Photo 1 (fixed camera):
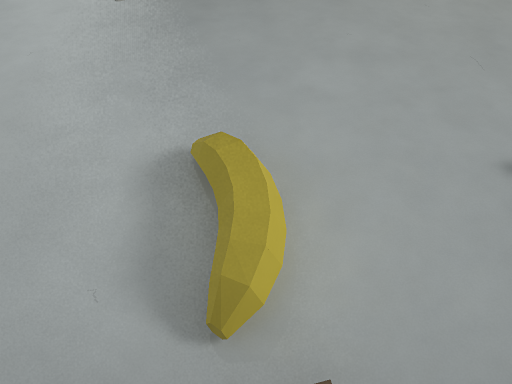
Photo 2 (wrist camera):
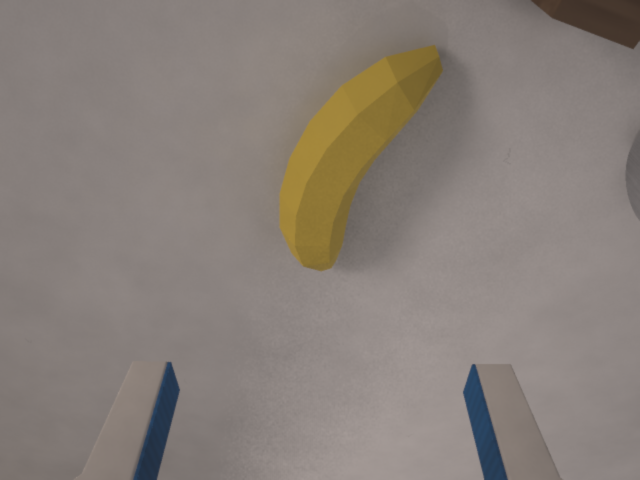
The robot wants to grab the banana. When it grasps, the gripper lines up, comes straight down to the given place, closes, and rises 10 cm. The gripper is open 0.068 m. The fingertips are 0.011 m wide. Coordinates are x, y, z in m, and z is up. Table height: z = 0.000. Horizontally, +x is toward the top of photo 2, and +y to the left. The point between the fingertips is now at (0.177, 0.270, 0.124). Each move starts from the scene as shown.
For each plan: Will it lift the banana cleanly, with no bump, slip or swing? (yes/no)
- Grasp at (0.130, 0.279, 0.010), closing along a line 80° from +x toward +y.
yes
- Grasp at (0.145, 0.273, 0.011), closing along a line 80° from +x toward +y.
yes
